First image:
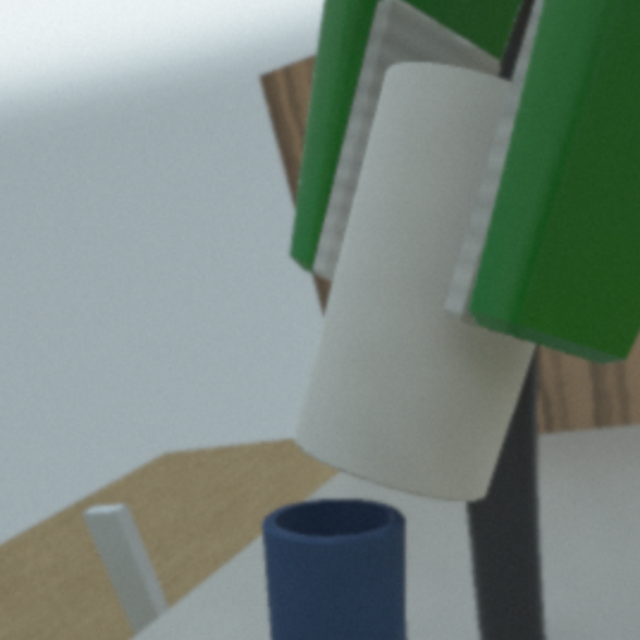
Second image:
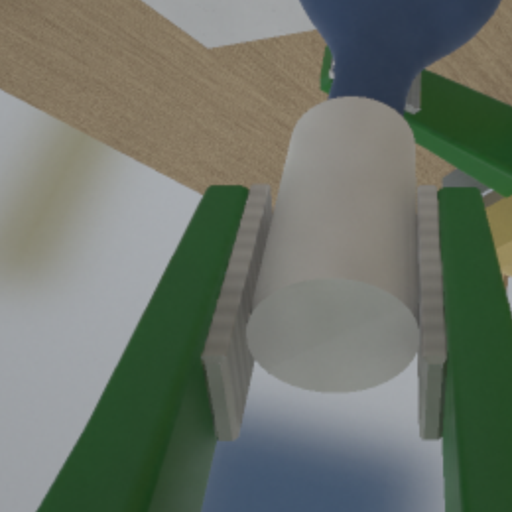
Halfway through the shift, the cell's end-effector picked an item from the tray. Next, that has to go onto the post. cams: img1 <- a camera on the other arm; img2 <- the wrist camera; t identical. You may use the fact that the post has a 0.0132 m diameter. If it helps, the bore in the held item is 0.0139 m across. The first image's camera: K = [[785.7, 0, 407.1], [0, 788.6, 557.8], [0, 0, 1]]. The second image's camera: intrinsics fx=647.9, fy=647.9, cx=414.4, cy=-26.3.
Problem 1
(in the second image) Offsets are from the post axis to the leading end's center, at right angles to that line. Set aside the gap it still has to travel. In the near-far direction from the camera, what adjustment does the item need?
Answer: Move it farther from the camera.

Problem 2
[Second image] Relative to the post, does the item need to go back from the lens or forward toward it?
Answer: Back from the lens, 5.9 mm.

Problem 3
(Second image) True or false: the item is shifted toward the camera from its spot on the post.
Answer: True

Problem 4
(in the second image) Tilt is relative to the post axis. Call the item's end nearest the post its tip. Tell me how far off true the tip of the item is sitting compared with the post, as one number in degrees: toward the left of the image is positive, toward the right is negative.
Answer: 5°

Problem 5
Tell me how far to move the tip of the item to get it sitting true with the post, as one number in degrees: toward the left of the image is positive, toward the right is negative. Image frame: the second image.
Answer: -5°

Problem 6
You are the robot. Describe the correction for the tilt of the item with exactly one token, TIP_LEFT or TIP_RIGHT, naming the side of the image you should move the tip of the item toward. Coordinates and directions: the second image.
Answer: TIP_RIGHT

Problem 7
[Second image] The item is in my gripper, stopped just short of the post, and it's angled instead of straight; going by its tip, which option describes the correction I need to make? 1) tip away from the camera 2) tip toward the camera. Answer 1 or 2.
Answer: 2

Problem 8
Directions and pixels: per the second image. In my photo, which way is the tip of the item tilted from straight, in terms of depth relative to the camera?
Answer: Away from the camera
